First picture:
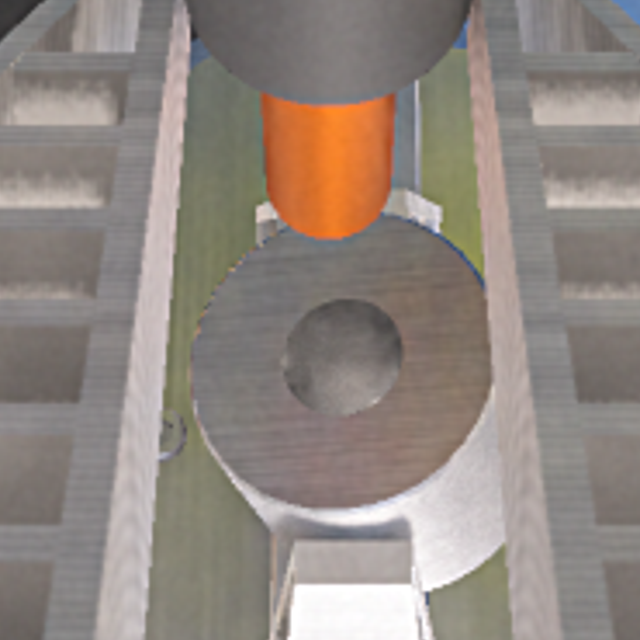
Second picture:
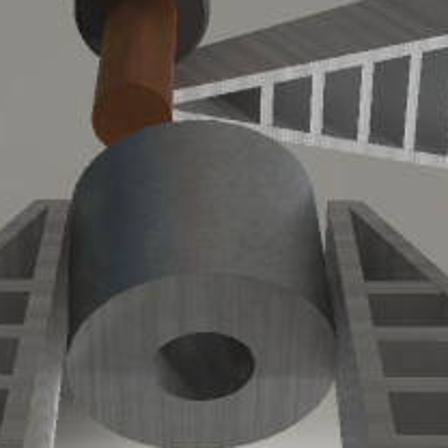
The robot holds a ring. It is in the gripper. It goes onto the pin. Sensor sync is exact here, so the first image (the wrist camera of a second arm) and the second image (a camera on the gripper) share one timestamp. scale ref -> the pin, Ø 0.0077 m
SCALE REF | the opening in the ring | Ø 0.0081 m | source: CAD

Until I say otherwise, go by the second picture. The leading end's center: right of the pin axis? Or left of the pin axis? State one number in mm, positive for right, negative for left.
6

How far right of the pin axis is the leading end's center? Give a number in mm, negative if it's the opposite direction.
6

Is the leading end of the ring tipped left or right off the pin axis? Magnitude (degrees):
left, 3.6°

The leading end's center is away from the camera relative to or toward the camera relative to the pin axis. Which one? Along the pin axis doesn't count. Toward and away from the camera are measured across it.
away

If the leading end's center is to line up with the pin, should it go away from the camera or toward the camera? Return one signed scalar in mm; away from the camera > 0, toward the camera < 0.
-1

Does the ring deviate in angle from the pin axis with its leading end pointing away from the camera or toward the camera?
toward

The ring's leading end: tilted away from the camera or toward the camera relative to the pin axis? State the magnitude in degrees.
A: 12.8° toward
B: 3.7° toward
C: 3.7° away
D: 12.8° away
A
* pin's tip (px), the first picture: (328, 179)
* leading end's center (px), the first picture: (342, 356)
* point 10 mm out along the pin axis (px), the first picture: (328, 240)
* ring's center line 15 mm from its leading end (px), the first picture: (388, 434)
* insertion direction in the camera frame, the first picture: [0.00, -0.49, -0.87]
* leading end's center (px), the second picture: (192, 211)
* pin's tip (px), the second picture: (131, 120)
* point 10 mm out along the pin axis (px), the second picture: (127, 170)
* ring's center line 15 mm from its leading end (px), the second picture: (201, 340)
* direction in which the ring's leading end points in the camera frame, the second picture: [-0.03, -0.67, 0.74]
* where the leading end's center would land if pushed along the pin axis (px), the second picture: (193, 128)
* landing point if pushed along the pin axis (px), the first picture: (343, 270)

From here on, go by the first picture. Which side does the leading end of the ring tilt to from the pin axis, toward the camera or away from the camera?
away

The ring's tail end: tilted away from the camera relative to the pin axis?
no

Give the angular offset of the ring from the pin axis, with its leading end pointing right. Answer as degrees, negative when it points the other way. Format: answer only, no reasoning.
-12.9

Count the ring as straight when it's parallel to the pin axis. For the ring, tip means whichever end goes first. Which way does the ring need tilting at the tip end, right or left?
Right

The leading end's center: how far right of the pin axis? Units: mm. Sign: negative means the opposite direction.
1

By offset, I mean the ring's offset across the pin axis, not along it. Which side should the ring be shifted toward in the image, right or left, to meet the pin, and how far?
Left, 1 mm
